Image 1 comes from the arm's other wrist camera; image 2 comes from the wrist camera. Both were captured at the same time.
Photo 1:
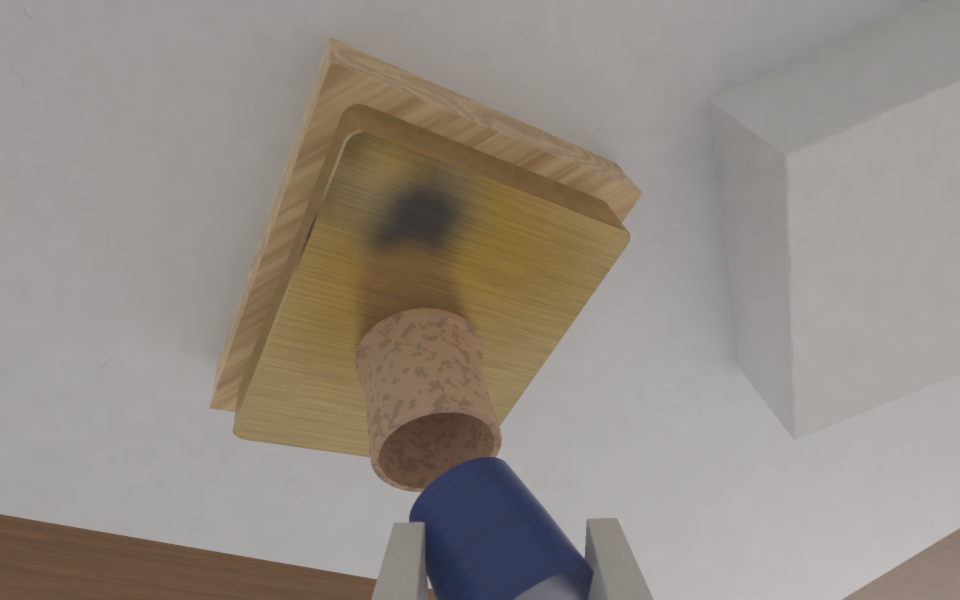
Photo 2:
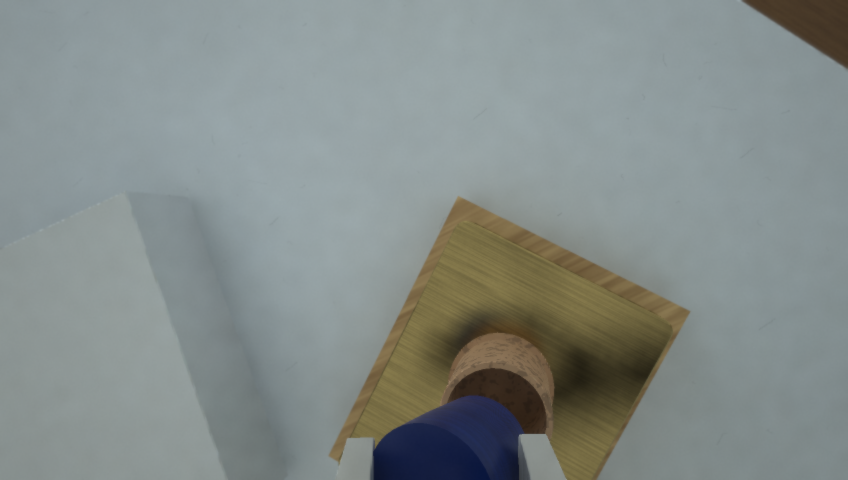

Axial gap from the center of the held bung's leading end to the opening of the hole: 17.7 mm
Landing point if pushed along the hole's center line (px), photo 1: (450, 444)
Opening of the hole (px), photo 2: (495, 418)
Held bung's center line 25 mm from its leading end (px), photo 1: (509, 581)

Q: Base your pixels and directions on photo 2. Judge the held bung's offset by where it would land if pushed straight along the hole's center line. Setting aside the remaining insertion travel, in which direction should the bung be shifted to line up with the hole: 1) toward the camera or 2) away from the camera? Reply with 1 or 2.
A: 1

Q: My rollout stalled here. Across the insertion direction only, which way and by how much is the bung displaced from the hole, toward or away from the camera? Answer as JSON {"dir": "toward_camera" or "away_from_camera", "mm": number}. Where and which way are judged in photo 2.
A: {"dir": "away_from_camera", "mm": 3.0}
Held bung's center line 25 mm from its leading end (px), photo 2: (445, 478)
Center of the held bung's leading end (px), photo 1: (461, 498)
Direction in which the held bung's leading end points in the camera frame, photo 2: [0.45, -0.01, 0.89]

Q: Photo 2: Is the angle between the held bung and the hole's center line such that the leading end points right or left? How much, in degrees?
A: Right, 16 deg

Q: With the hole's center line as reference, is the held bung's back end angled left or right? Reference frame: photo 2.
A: Left
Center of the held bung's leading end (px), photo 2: (479, 445)
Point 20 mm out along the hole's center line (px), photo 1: (449, 513)
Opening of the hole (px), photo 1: (437, 452)
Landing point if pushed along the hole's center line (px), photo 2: (484, 424)

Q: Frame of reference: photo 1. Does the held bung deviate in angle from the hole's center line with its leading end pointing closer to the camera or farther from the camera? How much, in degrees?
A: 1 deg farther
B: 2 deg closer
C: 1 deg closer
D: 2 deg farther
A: B

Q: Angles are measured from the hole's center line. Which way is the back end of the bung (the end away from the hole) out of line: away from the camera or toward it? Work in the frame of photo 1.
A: Away from the camera
